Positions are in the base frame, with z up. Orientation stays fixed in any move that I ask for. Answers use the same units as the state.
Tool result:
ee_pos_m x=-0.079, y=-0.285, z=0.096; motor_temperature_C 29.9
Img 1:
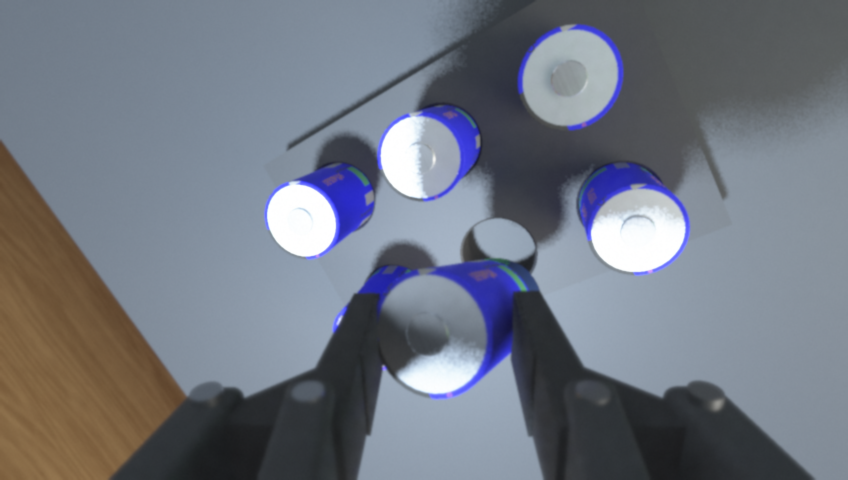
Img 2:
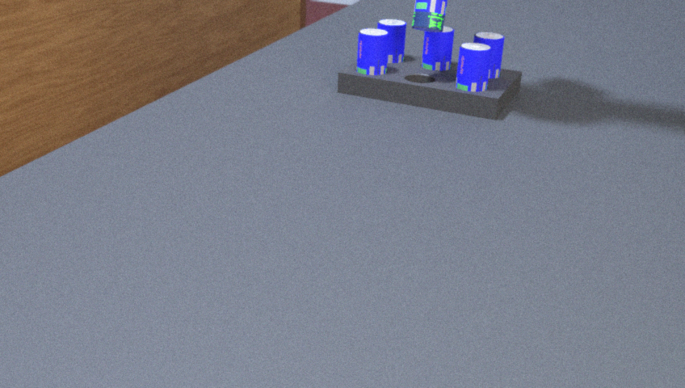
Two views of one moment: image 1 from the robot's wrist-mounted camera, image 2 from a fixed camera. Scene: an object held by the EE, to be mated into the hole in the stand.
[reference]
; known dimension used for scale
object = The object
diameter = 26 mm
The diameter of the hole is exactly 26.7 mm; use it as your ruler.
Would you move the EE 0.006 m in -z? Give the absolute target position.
x=-0.079, y=-0.285, z=0.090
